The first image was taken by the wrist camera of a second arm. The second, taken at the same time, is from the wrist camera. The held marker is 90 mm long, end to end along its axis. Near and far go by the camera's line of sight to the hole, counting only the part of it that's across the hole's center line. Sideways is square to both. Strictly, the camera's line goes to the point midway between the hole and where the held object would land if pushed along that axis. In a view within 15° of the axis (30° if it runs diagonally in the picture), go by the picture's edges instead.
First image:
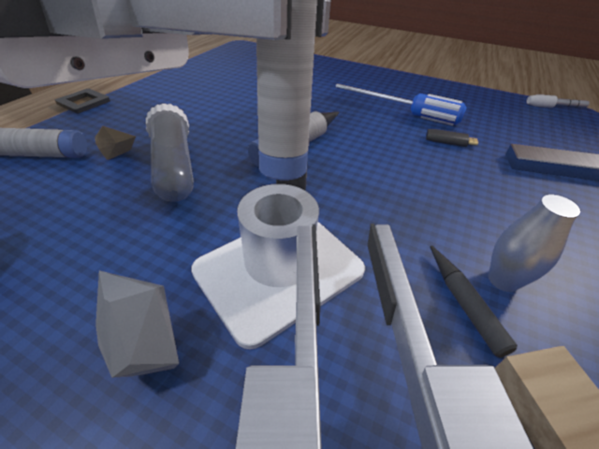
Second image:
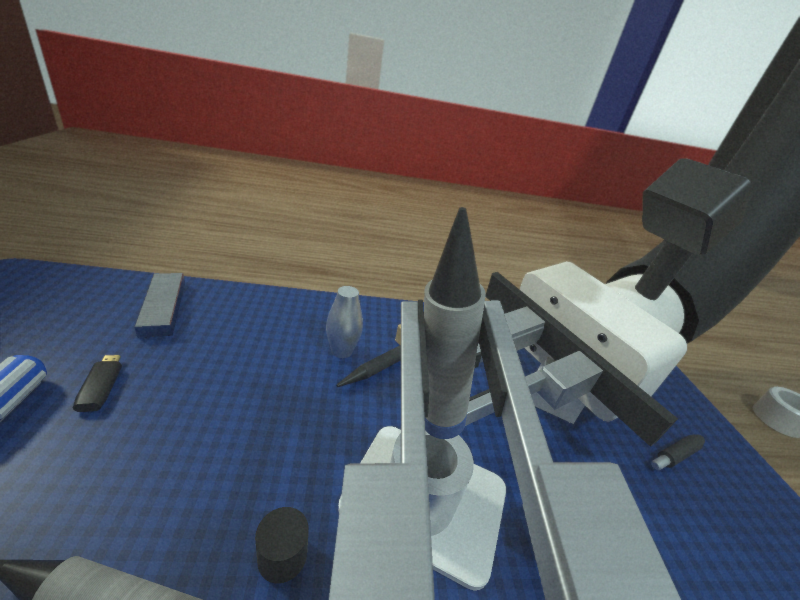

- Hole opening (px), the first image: (278, 209)
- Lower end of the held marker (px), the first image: (283, 171)
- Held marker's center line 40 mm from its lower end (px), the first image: (285, 53)
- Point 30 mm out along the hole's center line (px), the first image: (277, 146)
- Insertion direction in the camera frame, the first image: [-0.03, 0.72, 0.70]
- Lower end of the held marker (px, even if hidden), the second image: (442, 420)
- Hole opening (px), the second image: (433, 455)
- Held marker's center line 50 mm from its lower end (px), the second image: (451, 326)
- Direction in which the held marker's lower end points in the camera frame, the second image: [0.01, 0.79, 0.62]
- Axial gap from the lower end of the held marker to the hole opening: 2.0 cm
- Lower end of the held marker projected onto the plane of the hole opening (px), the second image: (432, 451)
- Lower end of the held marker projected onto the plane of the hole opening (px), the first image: (283, 210)
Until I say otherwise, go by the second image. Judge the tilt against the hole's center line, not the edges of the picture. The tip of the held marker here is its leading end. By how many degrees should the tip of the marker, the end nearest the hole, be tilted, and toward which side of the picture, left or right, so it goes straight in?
8° to the left
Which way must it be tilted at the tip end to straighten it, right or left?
left
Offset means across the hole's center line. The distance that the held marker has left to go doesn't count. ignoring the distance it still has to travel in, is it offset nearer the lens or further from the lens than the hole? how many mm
further from the lens, 2 mm
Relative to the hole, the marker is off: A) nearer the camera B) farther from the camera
B
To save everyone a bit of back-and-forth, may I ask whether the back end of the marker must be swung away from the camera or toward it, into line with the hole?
Away
